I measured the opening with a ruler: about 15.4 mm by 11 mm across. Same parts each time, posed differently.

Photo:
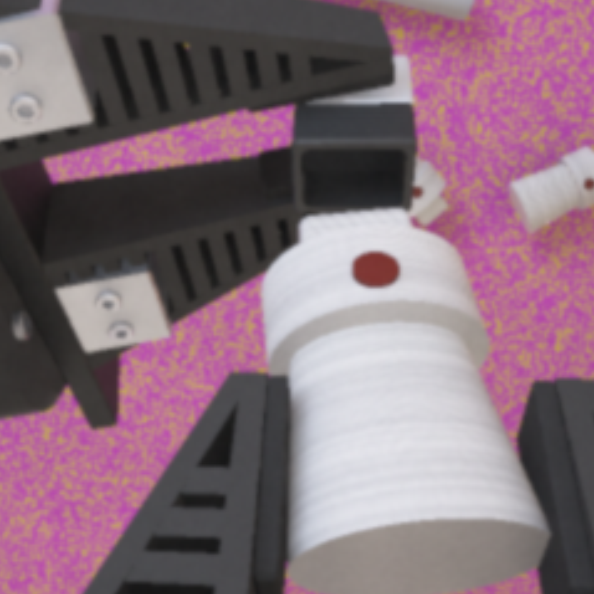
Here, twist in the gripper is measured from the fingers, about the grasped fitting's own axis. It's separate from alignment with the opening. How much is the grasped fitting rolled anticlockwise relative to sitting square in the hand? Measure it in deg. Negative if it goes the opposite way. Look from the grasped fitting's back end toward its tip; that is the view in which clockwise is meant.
0

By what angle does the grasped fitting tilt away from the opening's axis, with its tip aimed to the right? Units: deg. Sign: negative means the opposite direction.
-8

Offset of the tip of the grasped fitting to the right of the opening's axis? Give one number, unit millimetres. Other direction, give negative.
-0.1

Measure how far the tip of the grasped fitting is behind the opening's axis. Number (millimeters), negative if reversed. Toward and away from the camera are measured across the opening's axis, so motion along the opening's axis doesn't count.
-0.2
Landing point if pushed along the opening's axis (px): (352, 178)

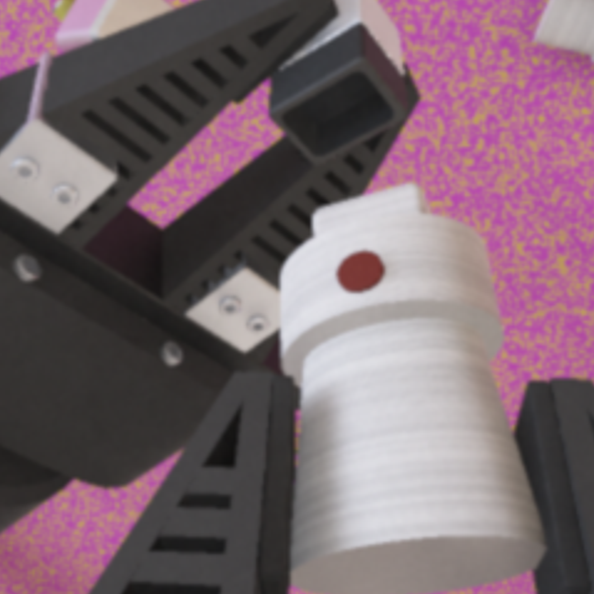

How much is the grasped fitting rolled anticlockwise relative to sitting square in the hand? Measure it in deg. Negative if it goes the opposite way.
19

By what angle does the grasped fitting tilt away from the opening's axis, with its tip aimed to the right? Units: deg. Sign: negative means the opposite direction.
-2

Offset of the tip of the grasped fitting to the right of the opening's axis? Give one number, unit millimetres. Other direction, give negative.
4.7

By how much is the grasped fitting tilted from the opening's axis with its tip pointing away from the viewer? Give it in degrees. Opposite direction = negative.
-3

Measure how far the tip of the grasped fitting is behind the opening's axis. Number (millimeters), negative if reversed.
-2.0
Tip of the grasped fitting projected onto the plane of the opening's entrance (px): (367, 103)

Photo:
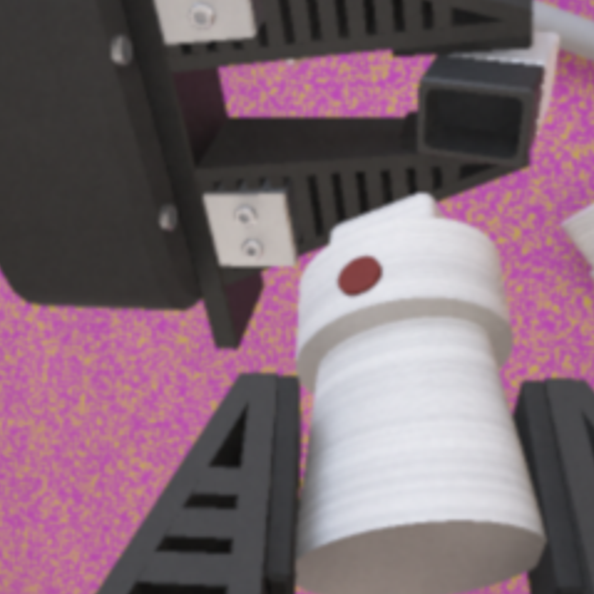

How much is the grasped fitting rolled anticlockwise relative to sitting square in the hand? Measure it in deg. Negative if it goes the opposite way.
28

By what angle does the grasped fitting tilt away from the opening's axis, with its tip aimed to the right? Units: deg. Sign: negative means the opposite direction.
-22

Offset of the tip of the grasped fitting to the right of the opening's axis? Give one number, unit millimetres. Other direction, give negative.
-2.3

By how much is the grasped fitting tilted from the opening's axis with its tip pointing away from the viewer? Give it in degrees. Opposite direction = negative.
-2

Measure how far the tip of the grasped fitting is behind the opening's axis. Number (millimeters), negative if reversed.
2.1
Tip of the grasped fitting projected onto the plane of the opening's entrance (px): (453, 128)

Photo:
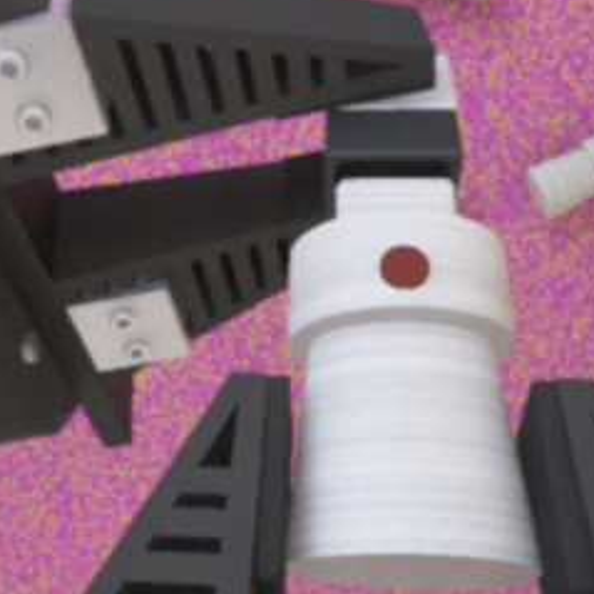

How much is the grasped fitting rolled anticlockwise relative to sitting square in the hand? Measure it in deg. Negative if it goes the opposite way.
0

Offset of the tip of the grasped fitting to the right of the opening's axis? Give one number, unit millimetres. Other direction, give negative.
0.2

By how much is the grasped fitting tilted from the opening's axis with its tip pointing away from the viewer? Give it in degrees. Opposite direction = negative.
-12

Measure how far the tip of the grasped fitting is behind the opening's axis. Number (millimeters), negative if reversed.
-2.2
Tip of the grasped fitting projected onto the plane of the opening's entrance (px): (391, 180)

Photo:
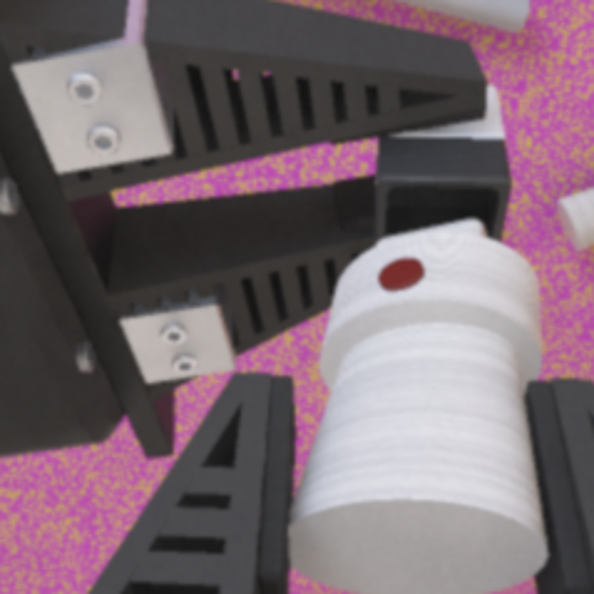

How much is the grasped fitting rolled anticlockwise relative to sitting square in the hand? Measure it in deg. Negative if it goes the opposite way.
21

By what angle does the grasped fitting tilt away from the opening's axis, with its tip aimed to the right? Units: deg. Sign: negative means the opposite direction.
6

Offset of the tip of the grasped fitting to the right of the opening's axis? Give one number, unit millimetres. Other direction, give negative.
-0.7

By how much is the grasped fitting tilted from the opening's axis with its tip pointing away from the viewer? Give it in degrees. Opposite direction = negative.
6

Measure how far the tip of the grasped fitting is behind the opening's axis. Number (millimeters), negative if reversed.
1.7
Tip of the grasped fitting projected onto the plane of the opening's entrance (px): (436, 226)

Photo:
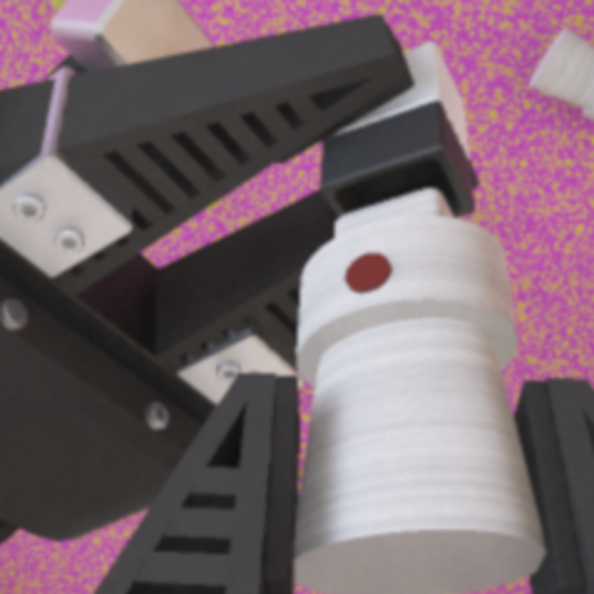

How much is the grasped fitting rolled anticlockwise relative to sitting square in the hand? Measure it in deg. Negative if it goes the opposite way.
25

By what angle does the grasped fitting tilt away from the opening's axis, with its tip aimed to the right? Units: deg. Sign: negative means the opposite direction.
0

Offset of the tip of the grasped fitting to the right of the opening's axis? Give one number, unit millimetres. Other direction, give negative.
0.0

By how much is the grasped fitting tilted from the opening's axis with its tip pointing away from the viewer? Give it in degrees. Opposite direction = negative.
0

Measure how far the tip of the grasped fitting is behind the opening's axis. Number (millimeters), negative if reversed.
0.1
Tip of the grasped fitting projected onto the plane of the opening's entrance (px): (397, 201)

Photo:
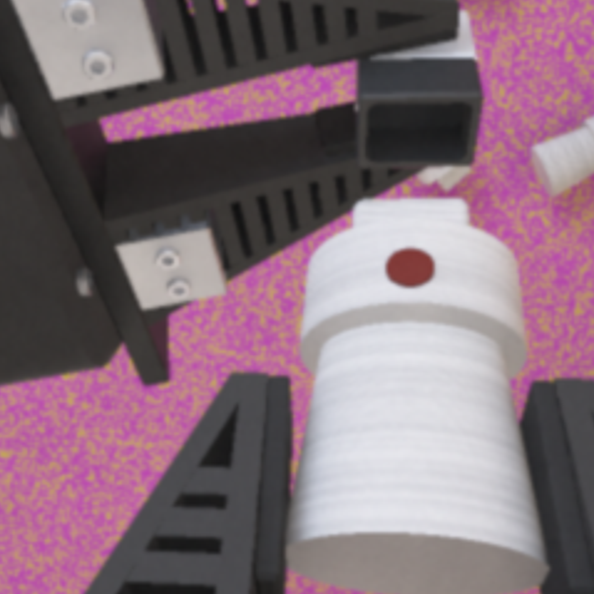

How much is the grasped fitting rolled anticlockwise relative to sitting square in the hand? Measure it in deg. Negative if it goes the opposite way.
4

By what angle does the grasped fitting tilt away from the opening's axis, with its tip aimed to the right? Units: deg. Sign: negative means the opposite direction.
3

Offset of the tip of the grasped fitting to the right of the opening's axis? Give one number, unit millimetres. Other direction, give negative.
-2.1

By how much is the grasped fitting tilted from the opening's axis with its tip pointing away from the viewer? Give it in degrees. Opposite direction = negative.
-2
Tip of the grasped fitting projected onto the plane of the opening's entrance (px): (403, 133)
